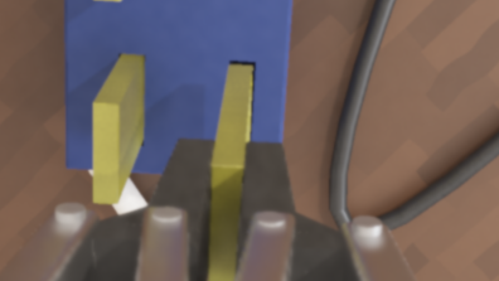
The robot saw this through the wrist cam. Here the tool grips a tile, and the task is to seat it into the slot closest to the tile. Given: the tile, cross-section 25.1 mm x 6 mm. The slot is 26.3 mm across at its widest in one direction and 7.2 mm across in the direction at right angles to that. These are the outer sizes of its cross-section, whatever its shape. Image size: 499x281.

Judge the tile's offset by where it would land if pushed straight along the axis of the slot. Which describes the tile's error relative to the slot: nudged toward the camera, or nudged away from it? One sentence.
It's nudged toward the camera.
